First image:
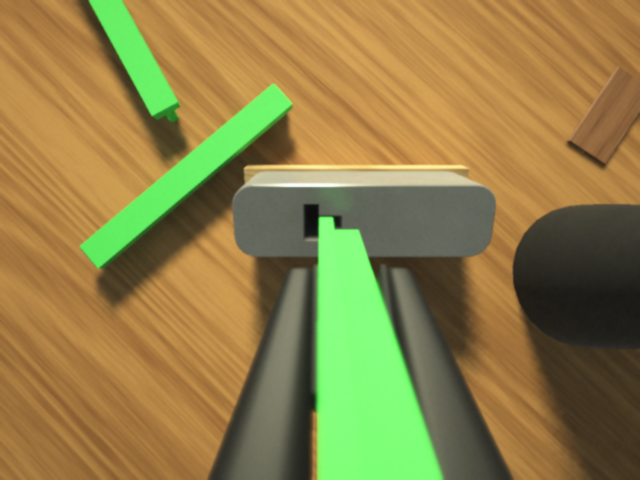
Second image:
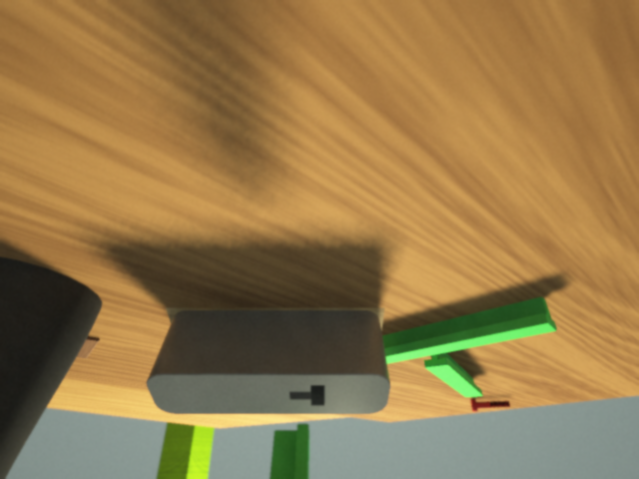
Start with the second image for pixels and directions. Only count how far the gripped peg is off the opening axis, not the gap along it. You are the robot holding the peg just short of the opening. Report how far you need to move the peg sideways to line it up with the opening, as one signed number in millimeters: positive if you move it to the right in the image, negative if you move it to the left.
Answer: +4 mm

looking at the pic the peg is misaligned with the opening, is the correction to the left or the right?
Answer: to the right

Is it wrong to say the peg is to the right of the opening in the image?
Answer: Yes
